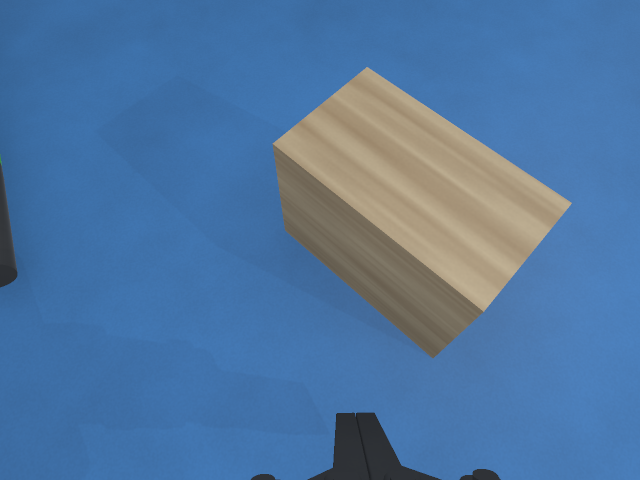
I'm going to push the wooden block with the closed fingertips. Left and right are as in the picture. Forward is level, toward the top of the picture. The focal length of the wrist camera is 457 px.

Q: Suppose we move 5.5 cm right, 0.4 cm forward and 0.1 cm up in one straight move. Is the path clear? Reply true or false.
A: true

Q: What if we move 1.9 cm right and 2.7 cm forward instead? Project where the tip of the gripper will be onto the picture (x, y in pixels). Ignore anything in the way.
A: (416, 333)

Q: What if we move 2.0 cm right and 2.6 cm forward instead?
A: (420, 339)

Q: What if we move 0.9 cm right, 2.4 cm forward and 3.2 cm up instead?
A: (404, 309)

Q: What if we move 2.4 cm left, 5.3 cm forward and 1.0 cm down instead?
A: (276, 263)
